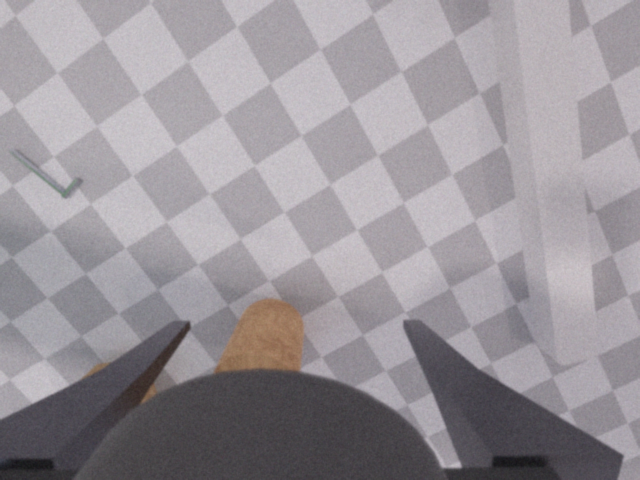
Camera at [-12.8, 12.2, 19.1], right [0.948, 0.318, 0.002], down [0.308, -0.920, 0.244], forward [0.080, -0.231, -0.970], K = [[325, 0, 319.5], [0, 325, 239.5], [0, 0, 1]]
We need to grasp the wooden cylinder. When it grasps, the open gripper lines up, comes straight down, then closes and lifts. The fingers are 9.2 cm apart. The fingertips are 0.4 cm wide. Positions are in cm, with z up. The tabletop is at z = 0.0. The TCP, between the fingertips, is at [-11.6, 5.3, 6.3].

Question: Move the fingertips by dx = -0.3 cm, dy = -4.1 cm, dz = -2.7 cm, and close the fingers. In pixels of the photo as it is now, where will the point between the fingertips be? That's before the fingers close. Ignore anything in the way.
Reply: [271, 361]

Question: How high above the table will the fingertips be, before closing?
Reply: 3.6 cm

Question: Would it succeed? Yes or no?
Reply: Yes

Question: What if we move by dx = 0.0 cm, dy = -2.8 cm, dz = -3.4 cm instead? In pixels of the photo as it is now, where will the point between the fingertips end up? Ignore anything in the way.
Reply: [286, 335]

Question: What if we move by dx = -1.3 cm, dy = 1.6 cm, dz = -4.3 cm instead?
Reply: [287, 252]

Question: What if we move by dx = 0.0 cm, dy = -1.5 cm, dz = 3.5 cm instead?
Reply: [276, 412]

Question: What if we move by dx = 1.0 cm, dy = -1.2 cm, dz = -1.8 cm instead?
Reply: [311, 333]

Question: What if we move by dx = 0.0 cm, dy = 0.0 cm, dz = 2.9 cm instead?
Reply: [291, 364]

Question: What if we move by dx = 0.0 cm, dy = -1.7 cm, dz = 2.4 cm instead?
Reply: [278, 395]
